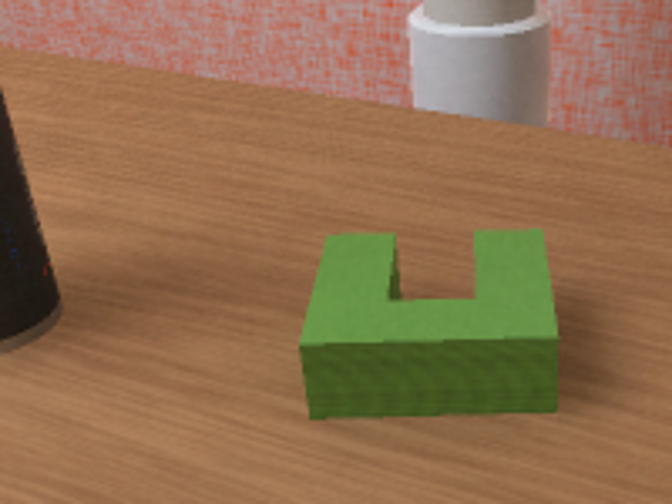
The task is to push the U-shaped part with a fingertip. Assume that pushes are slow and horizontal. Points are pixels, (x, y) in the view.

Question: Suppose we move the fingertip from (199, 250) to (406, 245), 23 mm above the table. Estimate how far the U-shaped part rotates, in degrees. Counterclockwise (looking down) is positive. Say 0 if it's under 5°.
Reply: -27
